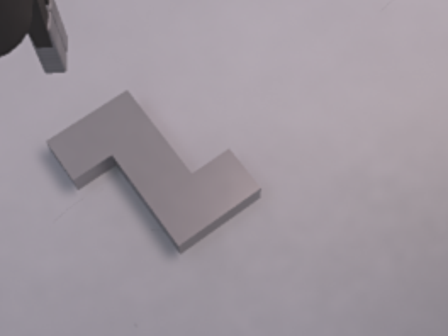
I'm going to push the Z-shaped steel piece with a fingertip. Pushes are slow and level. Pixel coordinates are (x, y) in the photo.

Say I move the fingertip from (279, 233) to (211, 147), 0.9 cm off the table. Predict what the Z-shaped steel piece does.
It slides, and turns counterclockwise by about 25° (seen from above).
